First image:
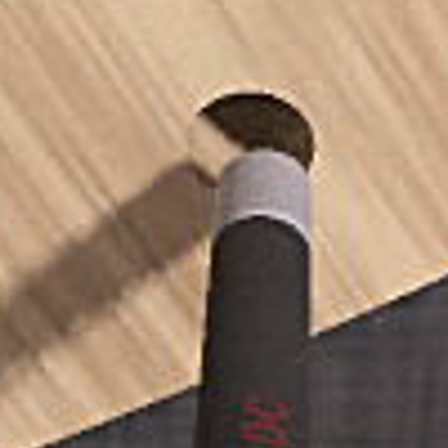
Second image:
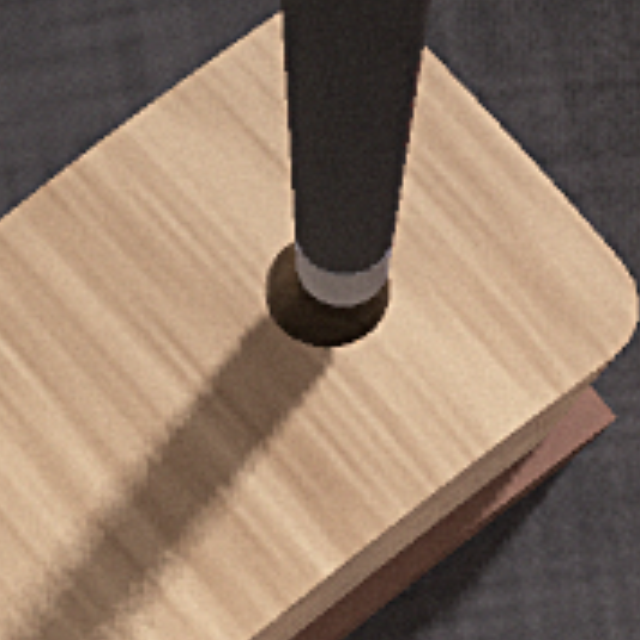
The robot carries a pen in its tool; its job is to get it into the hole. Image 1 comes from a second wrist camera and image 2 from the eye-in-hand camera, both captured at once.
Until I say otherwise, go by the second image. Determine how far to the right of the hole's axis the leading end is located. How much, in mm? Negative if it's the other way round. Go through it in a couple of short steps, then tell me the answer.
Leading end at (342, 266), hole at (327, 289)
Gap along the axis ≈ 7.3 mm
Pushed straight in, it lands at (341, 285)
Its miss has a component of 13.8 px right
Scale that way ≈ 9.77 px/mm
Offset = 13.8 / 9.77 = 1.4 mm
Answer: +1.4
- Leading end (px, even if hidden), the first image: (263, 184)
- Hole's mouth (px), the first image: (250, 147)
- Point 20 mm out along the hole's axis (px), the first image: (244, 259)
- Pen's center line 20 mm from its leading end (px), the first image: (258, 305)
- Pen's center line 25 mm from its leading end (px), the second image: (346, 182)
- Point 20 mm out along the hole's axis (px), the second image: (329, 230)
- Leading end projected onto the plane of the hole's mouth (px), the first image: (265, 145)
